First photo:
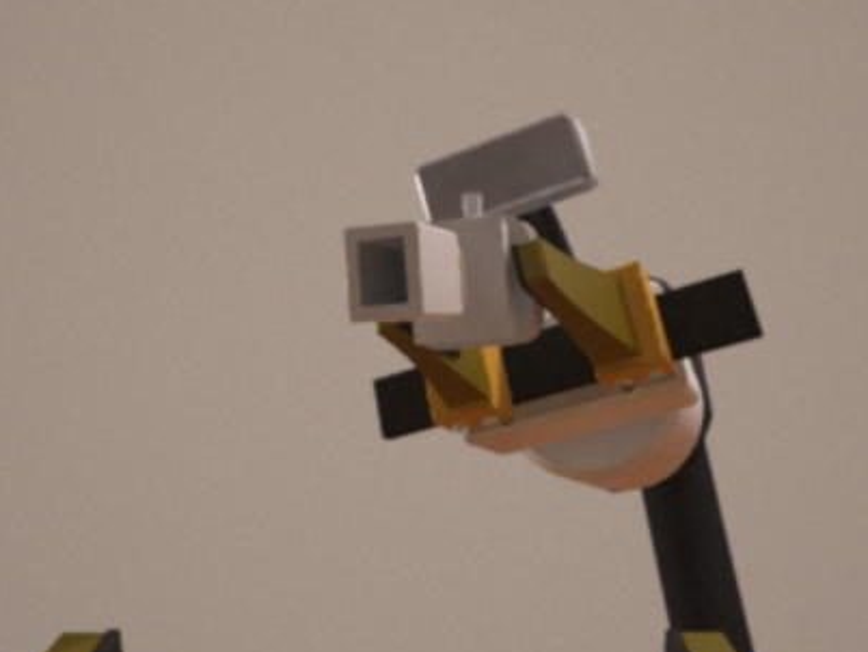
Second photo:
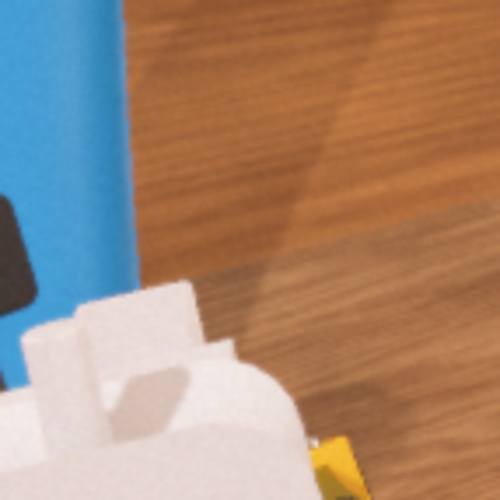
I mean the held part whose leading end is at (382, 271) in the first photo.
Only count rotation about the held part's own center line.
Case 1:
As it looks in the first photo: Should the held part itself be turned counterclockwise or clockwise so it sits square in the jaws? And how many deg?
counterclockwise, 13°
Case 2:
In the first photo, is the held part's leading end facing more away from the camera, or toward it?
toward
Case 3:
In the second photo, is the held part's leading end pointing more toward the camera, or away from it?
away
